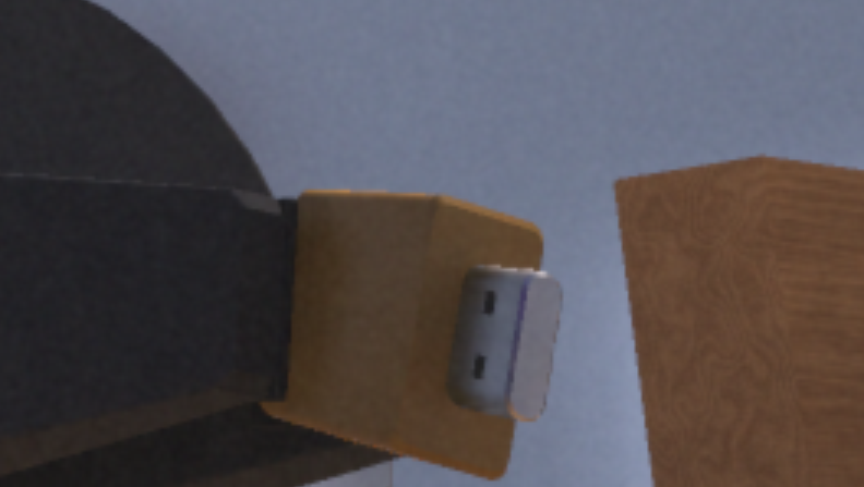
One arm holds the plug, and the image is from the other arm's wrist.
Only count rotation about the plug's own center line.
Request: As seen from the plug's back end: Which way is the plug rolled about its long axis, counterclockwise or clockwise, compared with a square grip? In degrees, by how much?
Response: 5° counterclockwise

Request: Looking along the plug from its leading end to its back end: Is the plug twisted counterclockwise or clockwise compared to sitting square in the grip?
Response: clockwise

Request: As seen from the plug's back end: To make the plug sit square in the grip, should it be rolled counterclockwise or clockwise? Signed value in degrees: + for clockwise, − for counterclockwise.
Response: 5
